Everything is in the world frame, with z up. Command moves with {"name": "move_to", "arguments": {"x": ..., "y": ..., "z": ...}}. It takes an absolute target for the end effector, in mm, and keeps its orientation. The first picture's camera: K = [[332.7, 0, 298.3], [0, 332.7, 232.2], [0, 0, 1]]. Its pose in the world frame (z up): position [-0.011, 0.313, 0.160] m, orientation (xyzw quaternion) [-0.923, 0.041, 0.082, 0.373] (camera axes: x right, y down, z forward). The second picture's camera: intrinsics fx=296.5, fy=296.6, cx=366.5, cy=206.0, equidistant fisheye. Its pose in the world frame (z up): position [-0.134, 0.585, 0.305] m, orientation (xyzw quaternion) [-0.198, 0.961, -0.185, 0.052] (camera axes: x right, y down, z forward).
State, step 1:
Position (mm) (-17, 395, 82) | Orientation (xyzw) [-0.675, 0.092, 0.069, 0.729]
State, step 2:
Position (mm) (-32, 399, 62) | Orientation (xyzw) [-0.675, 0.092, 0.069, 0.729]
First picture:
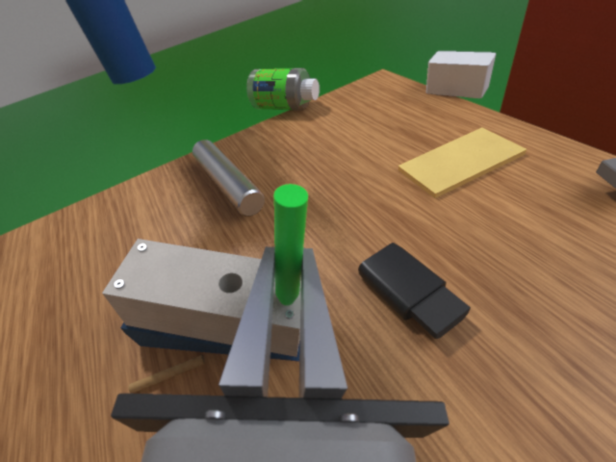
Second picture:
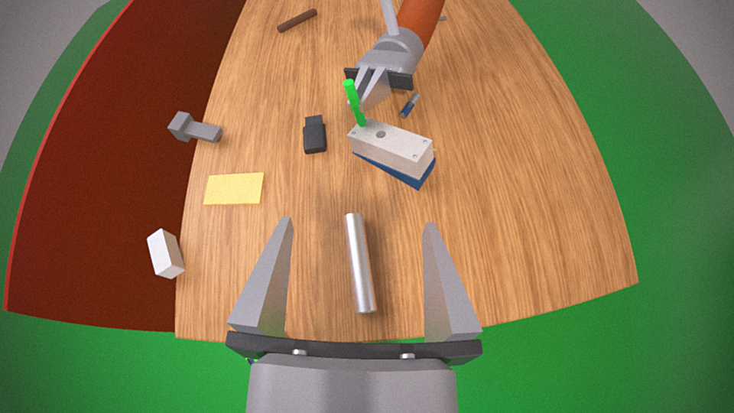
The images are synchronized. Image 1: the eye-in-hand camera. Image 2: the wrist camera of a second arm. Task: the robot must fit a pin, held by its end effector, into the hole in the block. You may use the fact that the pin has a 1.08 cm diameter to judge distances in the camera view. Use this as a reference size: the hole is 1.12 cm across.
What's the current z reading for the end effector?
62 mm
